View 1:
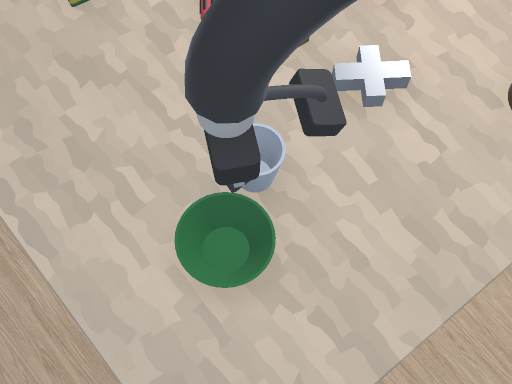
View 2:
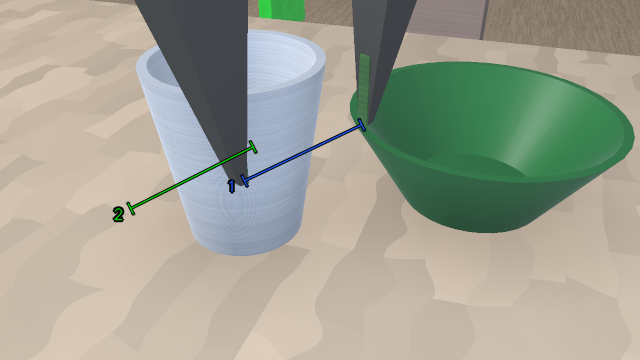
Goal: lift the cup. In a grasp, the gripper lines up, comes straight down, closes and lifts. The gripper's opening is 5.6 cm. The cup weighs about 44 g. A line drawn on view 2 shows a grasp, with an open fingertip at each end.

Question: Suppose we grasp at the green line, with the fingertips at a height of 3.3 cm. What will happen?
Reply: It's held firmly, and lifts cleanly.

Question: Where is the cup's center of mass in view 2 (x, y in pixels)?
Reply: (240, 150)
